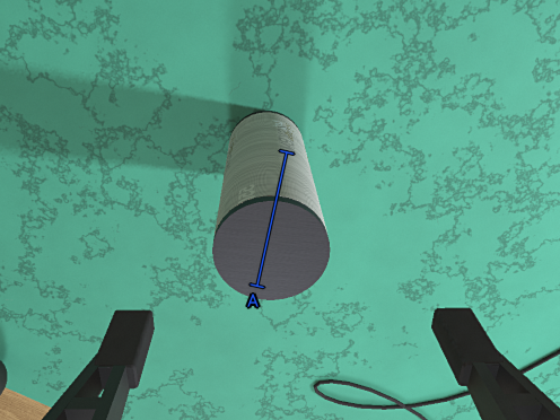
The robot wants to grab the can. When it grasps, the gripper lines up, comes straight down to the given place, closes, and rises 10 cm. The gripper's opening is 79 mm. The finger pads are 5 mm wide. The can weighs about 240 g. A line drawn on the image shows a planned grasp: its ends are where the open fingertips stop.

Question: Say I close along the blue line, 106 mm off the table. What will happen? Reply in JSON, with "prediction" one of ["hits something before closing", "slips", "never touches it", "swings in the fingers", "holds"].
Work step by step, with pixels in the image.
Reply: Open fingertips: [257, 285] and [286, 152]
Way in: clear.
The fingers overlap it by 28 mm from their tips.
Width at the pads: 52 mm
Once gripped, the pads press on it head-on.
Weight: about 240 g
Center of mass: [268, 187], 1 mm horizontally from the middle of where it's gripped
The pads can hold that.
Answer: {"prediction": "holds"}
